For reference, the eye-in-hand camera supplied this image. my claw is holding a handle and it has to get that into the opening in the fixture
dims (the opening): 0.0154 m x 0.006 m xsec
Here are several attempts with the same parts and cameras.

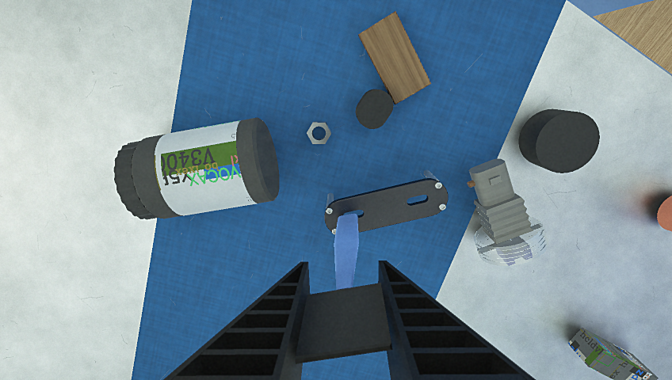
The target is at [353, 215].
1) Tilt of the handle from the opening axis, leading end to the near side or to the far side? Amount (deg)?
6° to the far side

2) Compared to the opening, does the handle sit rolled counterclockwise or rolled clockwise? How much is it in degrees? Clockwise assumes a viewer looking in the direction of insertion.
3° clockwise

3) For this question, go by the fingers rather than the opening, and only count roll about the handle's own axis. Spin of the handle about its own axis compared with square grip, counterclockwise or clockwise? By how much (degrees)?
10° counterclockwise

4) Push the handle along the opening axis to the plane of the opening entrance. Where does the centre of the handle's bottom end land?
[347, 216]

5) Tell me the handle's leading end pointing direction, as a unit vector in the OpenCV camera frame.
[0.06, -0.19, 0.98]

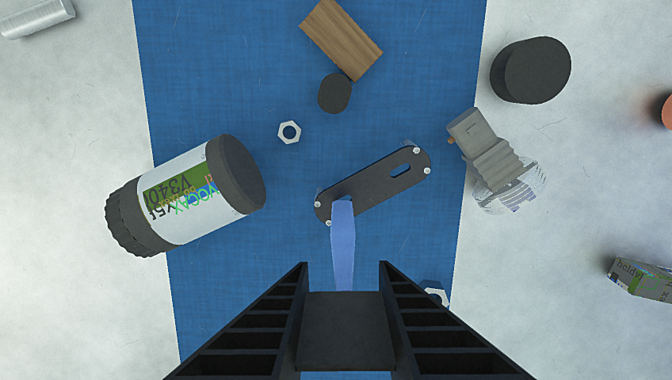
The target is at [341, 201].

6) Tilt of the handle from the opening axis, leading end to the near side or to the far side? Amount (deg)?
0°

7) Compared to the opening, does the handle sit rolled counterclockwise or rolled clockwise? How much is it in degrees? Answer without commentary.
29° clockwise

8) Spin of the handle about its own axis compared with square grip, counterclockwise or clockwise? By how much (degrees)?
0°

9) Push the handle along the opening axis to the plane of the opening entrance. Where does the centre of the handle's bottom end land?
[342, 201]

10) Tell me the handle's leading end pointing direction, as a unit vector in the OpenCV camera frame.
[0.02, -0.29, 0.96]

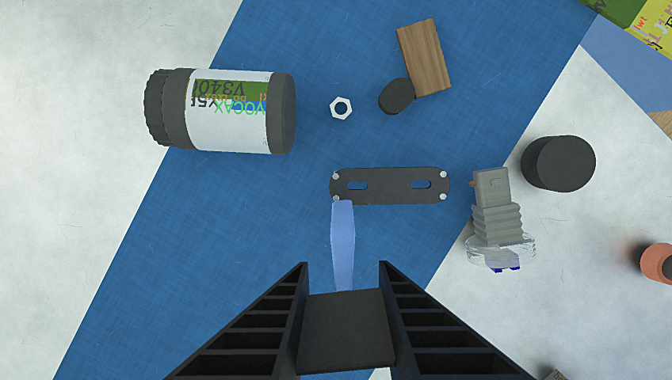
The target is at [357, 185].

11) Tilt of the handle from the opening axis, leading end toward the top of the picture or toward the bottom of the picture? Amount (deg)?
10° up

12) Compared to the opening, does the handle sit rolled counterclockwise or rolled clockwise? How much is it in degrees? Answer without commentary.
6° counterclockwise

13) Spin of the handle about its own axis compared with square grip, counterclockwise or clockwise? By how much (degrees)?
6° counterclockwise

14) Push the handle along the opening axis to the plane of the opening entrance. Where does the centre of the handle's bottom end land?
[342, 199]

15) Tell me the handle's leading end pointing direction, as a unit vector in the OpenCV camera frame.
[0.02, -0.29, 0.96]

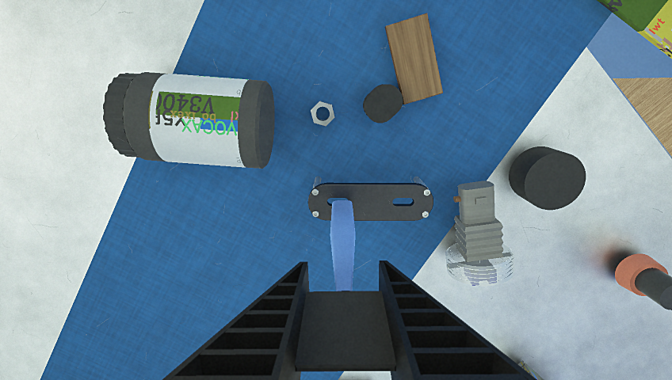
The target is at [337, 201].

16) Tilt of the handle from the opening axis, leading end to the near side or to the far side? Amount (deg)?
0°

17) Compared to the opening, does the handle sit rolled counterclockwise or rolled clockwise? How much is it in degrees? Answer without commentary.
1° counterclockwise

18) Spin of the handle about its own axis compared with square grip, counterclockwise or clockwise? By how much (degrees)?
0°

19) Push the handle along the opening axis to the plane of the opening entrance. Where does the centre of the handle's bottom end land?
[342, 202]

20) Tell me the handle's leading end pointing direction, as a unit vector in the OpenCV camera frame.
[0.02, -0.29, 0.96]

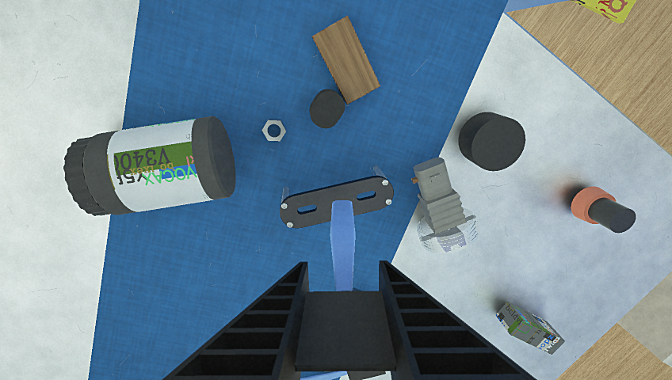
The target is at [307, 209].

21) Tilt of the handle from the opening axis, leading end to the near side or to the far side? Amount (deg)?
5° to the far side

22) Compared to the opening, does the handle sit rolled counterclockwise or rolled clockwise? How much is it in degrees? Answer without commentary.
11° clockwise

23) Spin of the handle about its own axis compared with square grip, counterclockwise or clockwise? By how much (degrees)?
0°

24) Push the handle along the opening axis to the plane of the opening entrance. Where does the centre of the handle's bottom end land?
[339, 192]

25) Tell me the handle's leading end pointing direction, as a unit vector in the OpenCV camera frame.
[0.02, -0.29, 0.96]

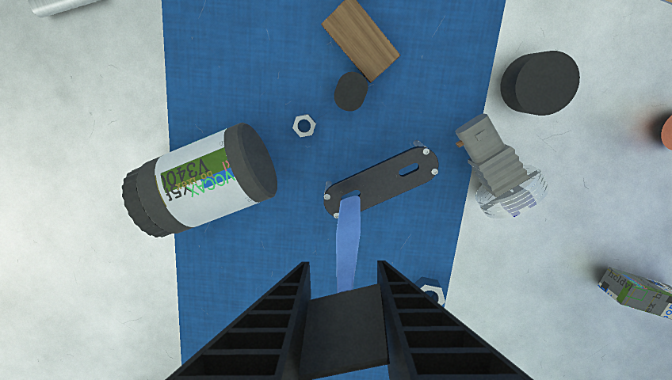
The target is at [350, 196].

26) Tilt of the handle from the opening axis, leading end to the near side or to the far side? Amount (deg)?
1° to the near side

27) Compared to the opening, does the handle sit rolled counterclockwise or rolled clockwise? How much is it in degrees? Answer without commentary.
8° clockwise

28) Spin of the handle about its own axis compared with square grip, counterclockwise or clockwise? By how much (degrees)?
16° counterclockwise

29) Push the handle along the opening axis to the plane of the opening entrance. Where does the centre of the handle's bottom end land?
[350, 194]

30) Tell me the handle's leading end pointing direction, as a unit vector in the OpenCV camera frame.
[0.07, -0.31, 0.95]

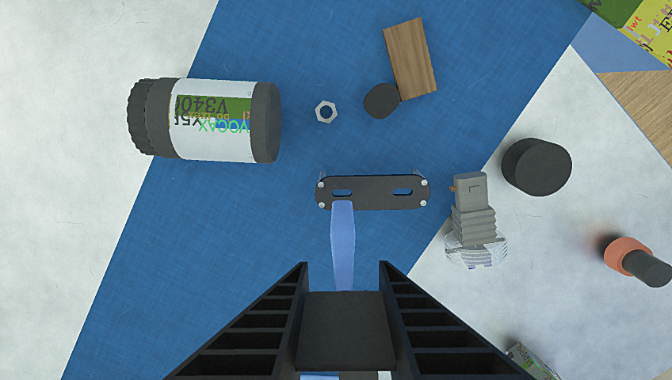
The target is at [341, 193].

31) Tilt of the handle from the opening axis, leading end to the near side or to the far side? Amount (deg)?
0°

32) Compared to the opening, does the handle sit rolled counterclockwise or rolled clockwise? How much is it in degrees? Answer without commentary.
0°

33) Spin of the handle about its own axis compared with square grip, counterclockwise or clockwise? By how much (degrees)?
0°

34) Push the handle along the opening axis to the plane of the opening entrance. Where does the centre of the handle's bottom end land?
[341, 193]

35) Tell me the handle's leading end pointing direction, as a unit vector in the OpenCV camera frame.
[0.02, -0.29, 0.96]
